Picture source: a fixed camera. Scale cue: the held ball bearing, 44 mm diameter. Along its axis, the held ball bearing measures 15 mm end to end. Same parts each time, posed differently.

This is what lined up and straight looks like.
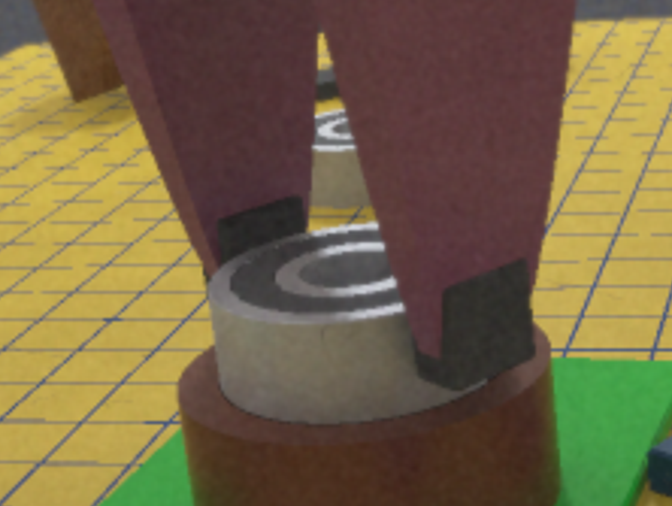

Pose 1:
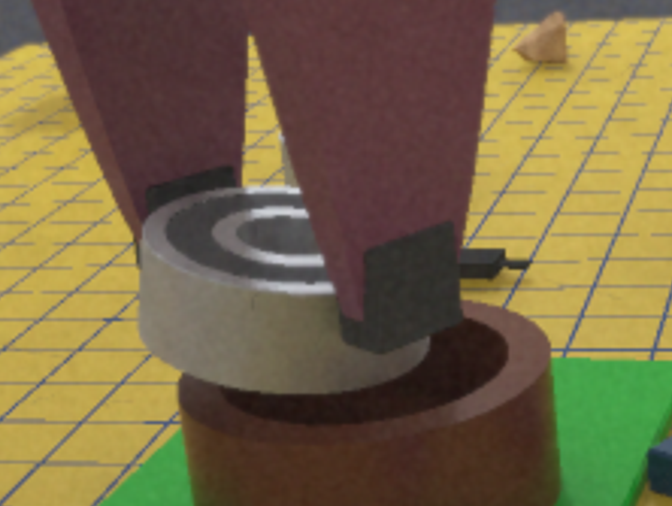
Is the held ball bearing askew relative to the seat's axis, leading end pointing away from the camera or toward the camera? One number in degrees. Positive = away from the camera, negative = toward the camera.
4

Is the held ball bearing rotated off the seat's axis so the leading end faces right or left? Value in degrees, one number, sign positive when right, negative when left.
-11
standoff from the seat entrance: 6.6 mm

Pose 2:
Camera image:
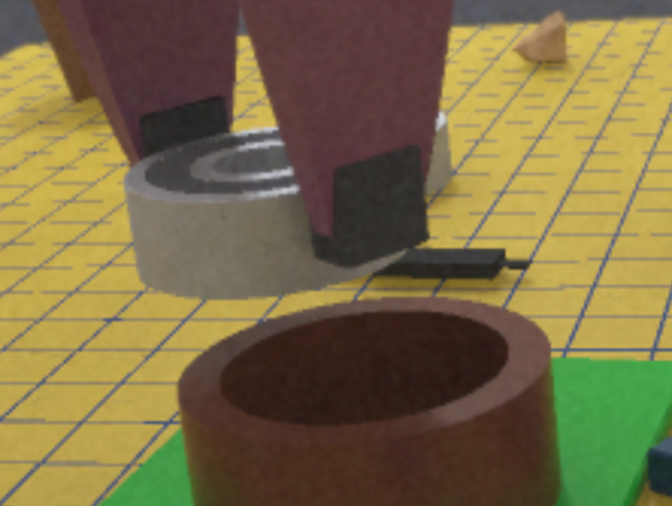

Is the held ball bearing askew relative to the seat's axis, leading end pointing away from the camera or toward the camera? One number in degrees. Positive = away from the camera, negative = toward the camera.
-1

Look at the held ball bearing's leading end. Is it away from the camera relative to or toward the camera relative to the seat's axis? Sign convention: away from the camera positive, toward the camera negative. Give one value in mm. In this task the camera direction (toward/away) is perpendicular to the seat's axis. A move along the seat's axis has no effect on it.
17.8

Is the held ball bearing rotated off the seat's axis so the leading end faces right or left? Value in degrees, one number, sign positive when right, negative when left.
0
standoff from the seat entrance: 13.8 mm

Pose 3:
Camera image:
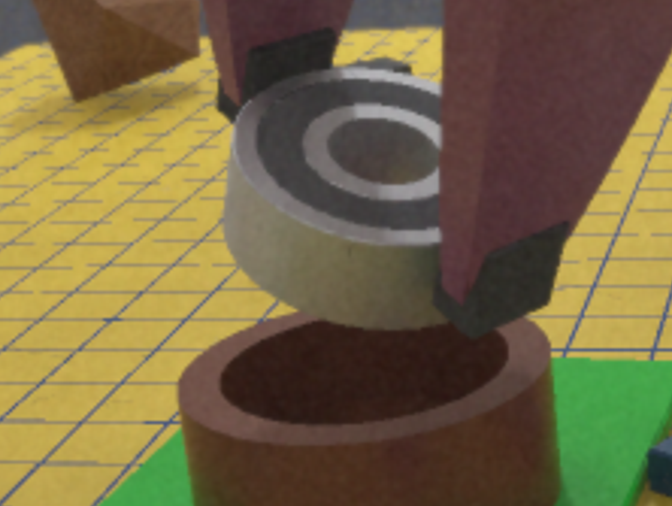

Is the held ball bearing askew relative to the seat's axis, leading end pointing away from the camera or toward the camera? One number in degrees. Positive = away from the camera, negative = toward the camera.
21

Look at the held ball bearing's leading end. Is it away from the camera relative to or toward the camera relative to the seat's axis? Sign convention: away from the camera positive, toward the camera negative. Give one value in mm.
2.1

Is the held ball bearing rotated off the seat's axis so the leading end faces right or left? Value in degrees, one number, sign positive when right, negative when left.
-13
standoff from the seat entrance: 20.1 mm
